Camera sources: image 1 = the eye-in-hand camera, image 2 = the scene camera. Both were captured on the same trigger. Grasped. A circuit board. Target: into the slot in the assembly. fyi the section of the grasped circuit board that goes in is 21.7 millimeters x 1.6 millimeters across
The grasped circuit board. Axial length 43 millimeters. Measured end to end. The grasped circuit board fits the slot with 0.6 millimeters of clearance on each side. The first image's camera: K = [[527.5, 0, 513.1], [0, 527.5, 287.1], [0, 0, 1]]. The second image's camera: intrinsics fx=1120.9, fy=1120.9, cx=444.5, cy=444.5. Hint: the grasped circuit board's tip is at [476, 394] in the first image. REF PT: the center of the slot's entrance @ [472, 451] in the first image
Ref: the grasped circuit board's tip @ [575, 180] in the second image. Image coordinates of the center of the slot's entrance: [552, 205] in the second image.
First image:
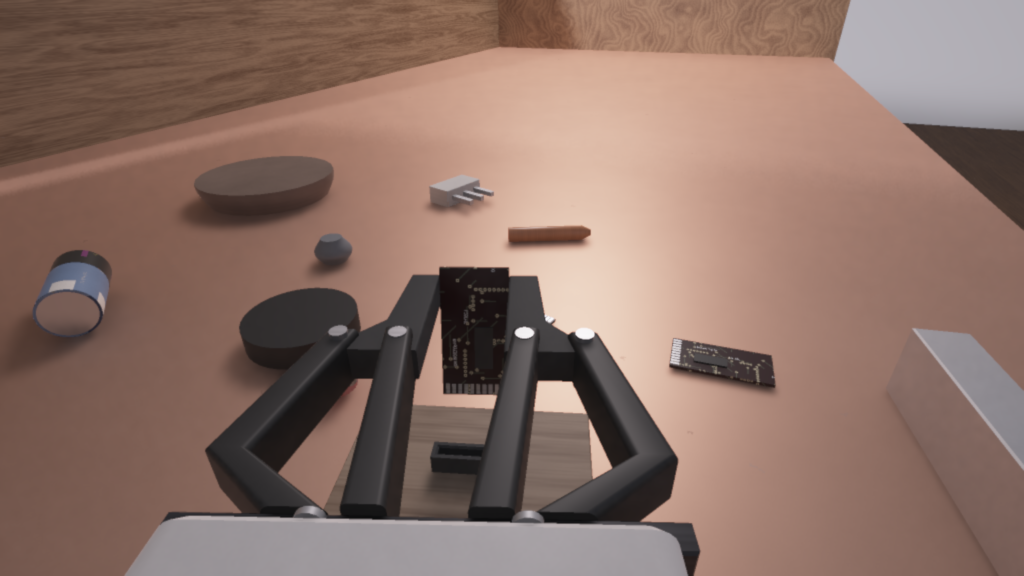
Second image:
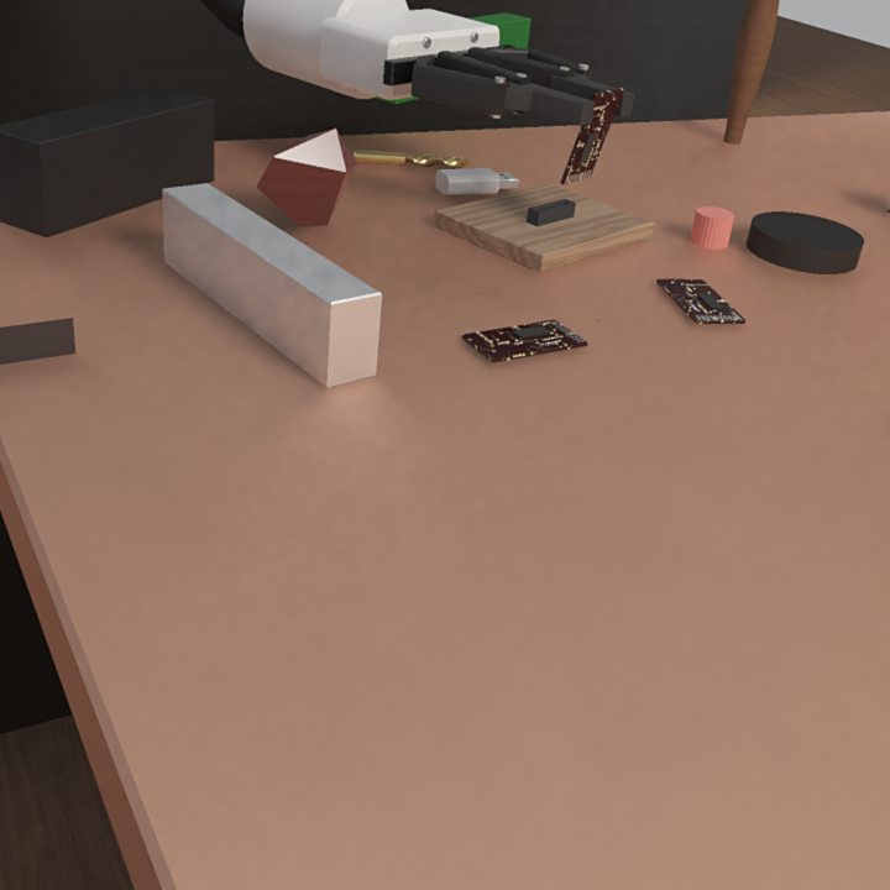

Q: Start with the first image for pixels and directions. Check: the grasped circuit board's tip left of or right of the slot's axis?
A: Right
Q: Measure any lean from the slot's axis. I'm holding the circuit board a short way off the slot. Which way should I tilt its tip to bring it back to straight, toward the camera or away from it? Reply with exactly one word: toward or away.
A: away
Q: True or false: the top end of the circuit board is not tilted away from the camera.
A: False
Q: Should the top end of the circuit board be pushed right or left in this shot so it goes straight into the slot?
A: Left.
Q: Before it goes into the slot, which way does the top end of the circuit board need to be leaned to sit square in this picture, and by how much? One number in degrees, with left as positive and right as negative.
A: 2°
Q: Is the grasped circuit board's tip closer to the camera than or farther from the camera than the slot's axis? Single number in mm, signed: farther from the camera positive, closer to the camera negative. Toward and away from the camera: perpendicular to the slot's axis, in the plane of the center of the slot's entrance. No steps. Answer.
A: +10.6
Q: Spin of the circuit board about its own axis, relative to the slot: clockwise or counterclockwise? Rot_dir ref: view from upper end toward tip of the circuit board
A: Counterclockwise
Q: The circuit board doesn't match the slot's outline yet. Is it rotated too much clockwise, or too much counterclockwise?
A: It's rotated too much counterclockwise.
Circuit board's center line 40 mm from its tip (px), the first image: [474, 277]
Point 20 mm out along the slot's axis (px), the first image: [469, 405]
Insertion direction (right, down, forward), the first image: [0.01, 0.87, 0.49]
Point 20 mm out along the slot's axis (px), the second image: [558, 162]
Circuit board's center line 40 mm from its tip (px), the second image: [606, 97]
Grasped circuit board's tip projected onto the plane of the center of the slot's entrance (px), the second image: [570, 212]
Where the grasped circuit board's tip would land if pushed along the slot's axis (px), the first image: [477, 427]
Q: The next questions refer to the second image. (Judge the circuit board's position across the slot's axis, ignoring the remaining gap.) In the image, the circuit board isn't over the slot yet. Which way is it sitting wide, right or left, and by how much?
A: Right, 8.6 mm
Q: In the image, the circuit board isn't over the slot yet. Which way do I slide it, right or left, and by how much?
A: Left, 8.6 mm
